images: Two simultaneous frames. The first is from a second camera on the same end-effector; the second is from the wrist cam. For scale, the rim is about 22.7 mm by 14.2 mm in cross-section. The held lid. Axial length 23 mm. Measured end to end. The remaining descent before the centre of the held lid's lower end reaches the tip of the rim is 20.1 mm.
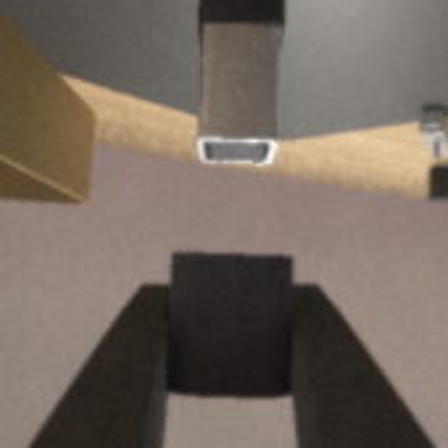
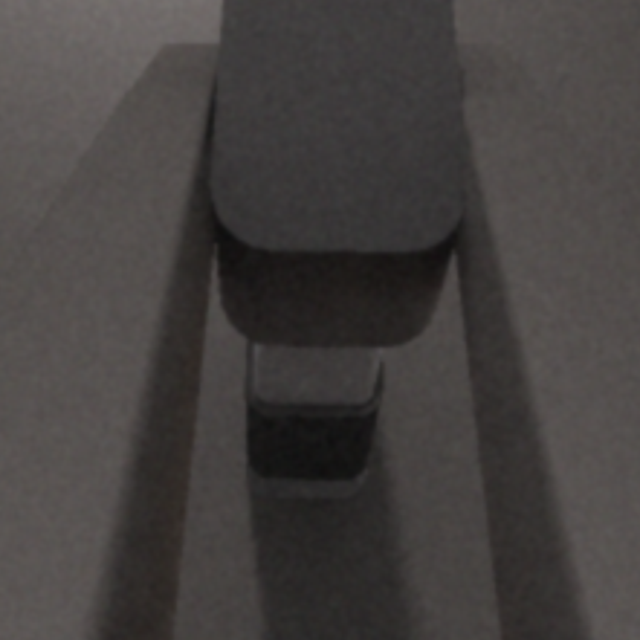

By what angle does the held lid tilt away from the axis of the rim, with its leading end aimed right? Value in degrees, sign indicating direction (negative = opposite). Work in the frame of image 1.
-0.3
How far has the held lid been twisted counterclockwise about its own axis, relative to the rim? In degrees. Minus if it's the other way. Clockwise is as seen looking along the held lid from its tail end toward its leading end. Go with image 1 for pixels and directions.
0.0
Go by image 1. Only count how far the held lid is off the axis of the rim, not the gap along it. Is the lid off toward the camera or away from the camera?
toward the camera
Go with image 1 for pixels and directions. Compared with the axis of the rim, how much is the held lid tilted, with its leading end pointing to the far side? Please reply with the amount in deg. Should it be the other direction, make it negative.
0.4
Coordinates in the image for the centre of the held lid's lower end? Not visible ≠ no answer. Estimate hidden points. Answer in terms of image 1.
(232,257)
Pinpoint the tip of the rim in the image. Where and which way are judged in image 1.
(236,152)
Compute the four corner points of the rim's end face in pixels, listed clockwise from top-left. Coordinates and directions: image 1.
(196,138), (278,141), (269,164), (201,161)
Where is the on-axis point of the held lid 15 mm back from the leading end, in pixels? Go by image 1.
(229,339)
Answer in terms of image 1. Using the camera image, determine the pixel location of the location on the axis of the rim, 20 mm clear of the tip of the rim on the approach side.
(232,257)
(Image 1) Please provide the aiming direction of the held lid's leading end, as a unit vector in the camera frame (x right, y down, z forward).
[0.03, -0.95, 0.30]
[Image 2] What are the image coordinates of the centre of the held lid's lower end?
(329,186)
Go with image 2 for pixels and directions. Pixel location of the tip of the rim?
(321,232)
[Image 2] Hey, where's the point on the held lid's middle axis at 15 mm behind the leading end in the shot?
(334,117)
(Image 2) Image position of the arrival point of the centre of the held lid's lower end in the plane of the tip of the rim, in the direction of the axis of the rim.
(321,263)
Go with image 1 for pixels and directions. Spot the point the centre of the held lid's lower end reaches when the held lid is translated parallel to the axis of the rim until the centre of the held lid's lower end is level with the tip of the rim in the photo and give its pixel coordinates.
(236,148)
